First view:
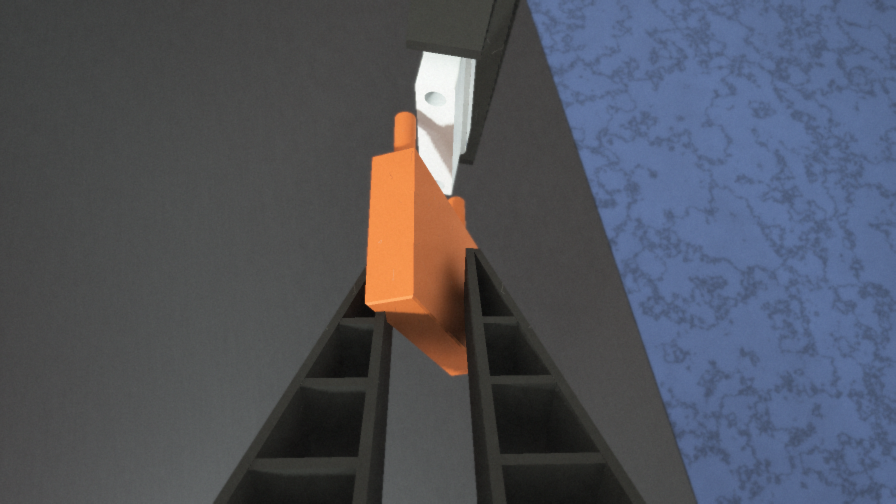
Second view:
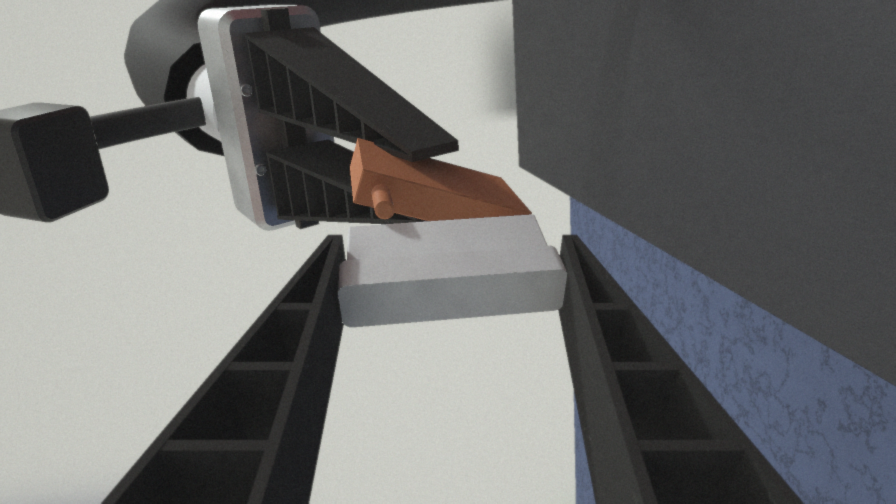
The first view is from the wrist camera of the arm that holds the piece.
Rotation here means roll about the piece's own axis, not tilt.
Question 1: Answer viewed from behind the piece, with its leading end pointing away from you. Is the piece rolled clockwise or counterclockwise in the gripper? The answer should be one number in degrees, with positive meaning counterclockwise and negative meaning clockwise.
21

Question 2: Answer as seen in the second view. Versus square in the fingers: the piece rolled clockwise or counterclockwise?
Clockwise
